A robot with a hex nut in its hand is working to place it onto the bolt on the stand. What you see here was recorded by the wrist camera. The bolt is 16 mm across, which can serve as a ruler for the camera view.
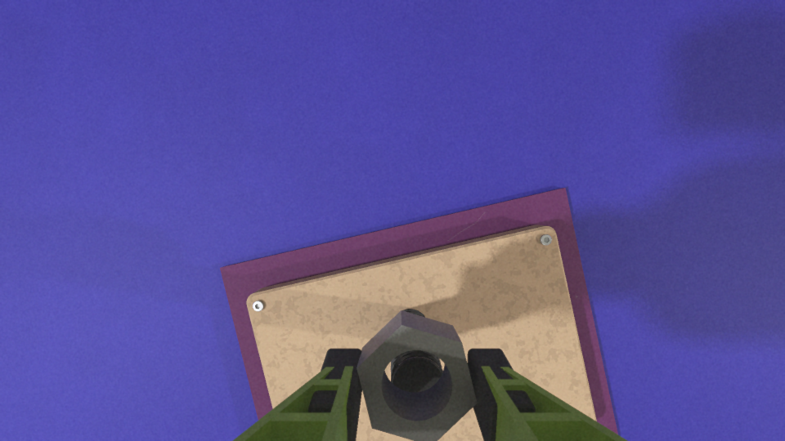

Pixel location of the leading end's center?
[413, 362]

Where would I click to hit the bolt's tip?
[418, 384]

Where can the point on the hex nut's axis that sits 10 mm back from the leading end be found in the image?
[416, 378]

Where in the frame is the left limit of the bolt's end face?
[393, 387]

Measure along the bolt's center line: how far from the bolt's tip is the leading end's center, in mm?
3 mm

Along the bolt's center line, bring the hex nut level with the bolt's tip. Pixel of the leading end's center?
[413, 357]

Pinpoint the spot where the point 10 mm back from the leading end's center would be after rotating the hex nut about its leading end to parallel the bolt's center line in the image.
[416, 379]

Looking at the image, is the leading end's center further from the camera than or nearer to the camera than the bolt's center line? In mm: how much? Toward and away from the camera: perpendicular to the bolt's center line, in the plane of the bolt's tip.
8 mm nearer

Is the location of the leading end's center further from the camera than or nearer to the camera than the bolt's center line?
nearer

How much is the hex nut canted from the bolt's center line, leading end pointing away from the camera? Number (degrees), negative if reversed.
2

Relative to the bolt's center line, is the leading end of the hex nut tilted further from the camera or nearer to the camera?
further

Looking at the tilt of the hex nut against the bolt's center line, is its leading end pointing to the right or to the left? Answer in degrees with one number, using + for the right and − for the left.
0
